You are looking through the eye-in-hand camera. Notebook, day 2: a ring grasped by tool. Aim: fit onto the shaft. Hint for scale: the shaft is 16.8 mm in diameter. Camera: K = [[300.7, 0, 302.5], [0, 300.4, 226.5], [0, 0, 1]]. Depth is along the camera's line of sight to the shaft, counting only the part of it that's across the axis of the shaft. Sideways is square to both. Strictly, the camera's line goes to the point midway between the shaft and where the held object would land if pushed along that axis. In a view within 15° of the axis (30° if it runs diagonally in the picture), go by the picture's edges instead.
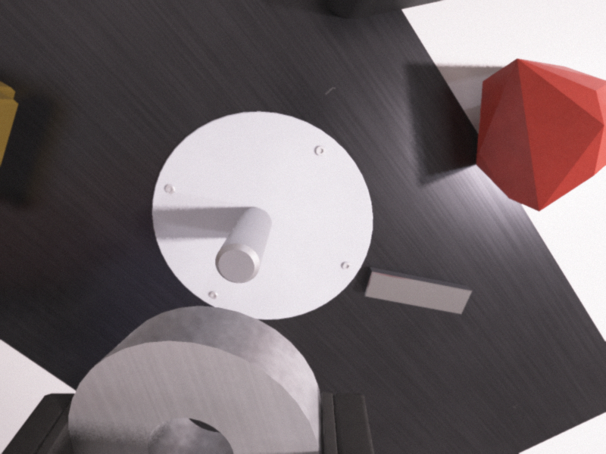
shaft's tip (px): (236, 266)
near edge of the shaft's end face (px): (241, 250)
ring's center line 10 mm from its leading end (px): (197, 440)
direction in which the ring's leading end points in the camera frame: [0.09, -0.24, 0.97]
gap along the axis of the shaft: 46 mm
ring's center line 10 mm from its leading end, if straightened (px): (201, 445)
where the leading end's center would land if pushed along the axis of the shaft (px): (247, 295)
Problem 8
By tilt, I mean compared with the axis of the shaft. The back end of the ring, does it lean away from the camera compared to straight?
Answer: No
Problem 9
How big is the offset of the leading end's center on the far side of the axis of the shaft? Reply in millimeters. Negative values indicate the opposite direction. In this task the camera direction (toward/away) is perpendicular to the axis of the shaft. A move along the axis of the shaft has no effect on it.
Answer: 10
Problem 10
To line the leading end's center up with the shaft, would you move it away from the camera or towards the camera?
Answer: towards
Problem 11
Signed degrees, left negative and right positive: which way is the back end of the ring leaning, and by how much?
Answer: -7°
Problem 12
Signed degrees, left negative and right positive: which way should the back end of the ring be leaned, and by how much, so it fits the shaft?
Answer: +7°
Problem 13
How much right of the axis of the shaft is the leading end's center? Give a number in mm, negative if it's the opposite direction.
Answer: 8
